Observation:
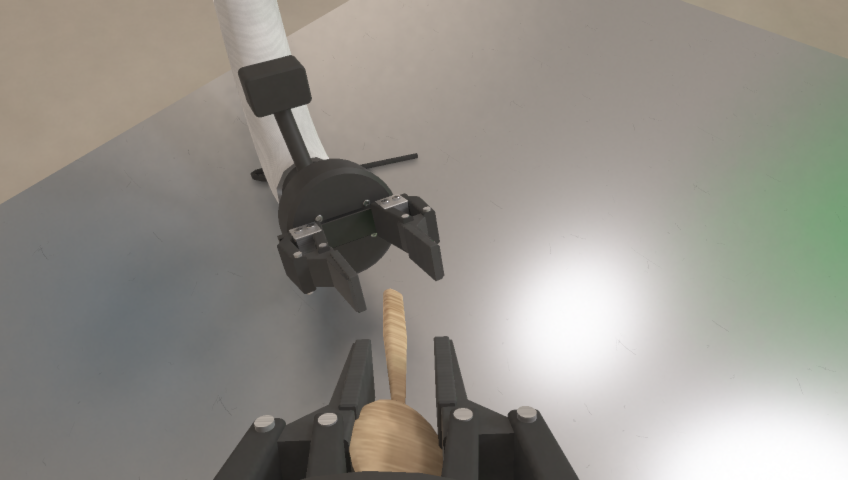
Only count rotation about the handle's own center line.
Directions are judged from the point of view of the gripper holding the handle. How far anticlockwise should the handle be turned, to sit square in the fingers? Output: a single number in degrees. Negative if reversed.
26.9
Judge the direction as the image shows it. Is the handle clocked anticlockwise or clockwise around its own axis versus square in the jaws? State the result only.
Clockwise
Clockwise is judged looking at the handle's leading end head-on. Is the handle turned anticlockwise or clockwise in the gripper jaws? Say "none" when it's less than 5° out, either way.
Anticlockwise
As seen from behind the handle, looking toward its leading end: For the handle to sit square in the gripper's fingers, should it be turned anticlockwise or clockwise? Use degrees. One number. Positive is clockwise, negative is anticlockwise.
-26.9
